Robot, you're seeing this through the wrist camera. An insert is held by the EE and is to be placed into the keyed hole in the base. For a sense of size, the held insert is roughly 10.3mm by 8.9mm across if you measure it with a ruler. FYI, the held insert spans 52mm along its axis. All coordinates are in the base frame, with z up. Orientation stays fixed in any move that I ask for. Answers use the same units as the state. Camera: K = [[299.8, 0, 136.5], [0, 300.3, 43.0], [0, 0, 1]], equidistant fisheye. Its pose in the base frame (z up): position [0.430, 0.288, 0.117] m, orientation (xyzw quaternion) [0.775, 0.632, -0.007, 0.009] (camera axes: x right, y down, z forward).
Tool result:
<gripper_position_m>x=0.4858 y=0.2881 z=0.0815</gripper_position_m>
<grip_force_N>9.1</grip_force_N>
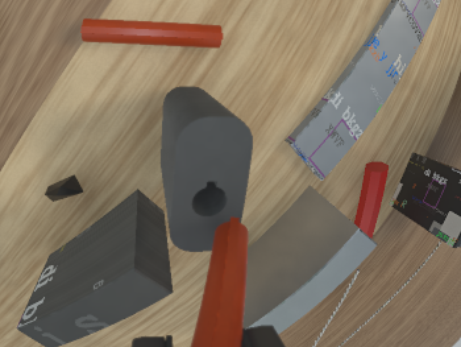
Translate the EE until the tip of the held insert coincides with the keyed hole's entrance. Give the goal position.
x=0.4753 y=0.2839 z=0.0791

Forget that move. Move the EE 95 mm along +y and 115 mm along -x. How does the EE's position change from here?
x=-0.1150 y=0.0950 z=0.0000
